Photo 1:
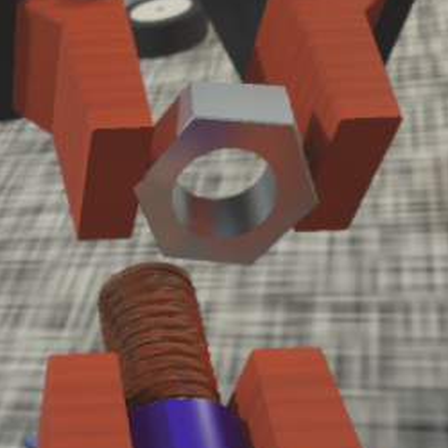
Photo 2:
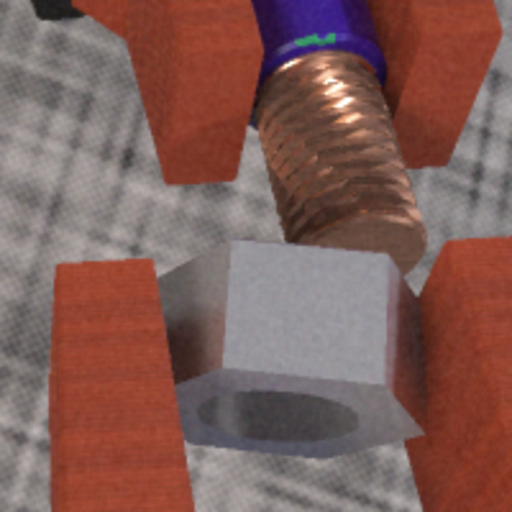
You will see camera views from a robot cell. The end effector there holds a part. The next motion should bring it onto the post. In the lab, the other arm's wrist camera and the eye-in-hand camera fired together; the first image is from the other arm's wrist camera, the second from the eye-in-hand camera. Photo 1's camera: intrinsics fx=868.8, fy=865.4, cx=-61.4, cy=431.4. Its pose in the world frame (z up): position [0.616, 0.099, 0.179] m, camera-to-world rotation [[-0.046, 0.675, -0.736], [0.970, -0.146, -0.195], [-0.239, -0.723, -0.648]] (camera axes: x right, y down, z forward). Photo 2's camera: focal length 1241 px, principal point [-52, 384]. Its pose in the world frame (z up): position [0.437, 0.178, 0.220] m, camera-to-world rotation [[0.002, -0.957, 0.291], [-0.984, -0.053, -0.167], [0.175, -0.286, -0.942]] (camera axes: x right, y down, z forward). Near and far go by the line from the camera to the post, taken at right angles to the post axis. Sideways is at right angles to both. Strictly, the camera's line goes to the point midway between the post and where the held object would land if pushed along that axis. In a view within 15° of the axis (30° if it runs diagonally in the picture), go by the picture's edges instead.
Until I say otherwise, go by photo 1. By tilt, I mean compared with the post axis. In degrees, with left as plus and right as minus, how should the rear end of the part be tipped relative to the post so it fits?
+6°
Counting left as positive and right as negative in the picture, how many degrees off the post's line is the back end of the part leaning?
-6°
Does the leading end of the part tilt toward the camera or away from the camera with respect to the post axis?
Toward
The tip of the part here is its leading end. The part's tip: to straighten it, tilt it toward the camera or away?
Away, by 16°.
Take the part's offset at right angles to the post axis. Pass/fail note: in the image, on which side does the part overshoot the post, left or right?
Right
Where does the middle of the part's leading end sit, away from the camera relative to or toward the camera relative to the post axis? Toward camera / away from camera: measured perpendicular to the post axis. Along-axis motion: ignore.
Toward
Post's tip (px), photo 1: [144, 292]
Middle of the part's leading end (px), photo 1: [223, 195]
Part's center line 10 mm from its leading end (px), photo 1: [221, 166]
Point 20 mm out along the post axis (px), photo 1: [128, 207]
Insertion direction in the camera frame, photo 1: [0.02, 0.84, -0.54]
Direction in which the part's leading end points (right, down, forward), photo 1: [-0.18, 0.69, -0.70]
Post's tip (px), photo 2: [360, 260]
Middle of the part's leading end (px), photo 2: [284, 296]
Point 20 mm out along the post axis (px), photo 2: [400, 405]
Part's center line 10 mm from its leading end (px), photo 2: [279, 384]
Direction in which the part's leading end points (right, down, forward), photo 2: [0.14, -0.94, 0.32]
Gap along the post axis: 11.4 mm
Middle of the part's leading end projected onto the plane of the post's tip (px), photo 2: [265, 213]
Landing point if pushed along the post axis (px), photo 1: [238, 246]
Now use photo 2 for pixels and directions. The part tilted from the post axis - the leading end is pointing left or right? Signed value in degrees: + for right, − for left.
+15
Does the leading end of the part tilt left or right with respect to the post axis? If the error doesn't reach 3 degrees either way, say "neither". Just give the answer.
Right
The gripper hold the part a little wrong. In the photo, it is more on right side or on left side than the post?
Left side
